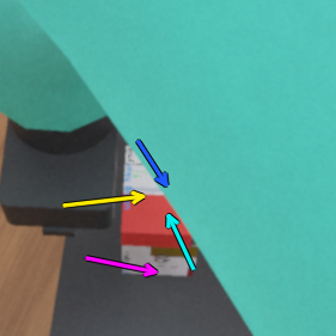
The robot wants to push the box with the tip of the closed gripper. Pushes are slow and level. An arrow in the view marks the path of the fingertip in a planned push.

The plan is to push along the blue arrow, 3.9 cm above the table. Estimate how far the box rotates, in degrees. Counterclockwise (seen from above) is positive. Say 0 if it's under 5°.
-9
